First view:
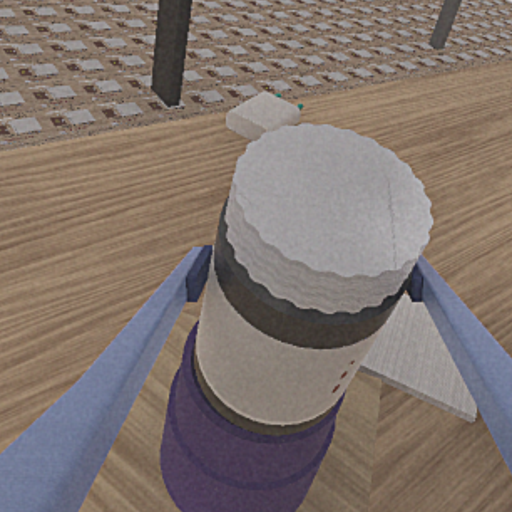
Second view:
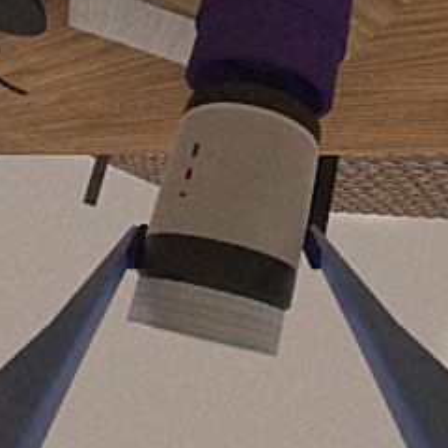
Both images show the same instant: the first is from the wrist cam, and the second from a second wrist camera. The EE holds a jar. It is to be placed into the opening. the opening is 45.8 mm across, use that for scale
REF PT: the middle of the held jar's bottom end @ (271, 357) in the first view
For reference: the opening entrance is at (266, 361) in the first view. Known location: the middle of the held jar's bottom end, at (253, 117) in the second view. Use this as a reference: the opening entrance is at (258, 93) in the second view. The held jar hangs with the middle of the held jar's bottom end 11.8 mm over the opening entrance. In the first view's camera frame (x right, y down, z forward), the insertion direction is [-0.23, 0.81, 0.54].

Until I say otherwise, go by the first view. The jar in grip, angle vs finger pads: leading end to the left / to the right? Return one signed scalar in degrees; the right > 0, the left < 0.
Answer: -13
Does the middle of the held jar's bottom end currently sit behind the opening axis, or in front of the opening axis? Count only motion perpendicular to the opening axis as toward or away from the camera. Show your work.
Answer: The first view: leading end at (271, 357), opening at (266, 361)
The second view: leading end at (253, 117), opening at (258, 93)
Let g be the gap along the axis, d the offset away from the first view's camera, and s the offset to the right in the first view
s ≈ 0.9 mm
In the first view it looks 1.2 mm out along the axis: 0.6 g + 0.8 d = 1.2
In the second view it looks 7.8 mm out along the axis: 0.92 g + 0.4 d - 0.07 s = 7.8
Solving: g = 11.7 mm, d = -7.3 mm
So: in front
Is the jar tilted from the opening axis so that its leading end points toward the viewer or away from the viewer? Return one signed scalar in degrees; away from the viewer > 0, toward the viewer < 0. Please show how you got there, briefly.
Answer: If it were straight, the jar would be seen about 37° from end-on
It's seen about 29° from end-on
Its tail end leans 37 - 29 = 8° toward the viewer, so its leading end points away from the viewer
So: 8
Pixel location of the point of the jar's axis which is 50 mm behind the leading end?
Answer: (312, 249)
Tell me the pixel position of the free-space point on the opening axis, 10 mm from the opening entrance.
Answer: (273, 340)
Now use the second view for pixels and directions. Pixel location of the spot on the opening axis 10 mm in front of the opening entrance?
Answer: (251, 120)
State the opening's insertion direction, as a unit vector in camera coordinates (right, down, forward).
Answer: [0.23, -0.93, 0.28]
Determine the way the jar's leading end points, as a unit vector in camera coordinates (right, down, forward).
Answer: [0.23, -0.88, 0.42]
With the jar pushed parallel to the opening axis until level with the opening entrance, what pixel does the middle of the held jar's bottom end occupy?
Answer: (261, 84)
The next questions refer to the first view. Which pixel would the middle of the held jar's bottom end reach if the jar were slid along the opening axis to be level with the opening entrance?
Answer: (263, 382)
